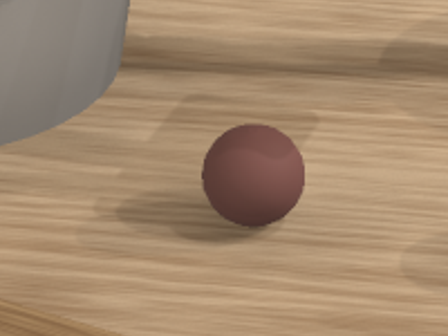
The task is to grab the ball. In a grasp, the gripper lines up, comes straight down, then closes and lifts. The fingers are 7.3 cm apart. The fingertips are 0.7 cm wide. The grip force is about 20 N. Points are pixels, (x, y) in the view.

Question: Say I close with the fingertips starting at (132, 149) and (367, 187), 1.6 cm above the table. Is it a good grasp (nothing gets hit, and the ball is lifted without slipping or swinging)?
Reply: Yes
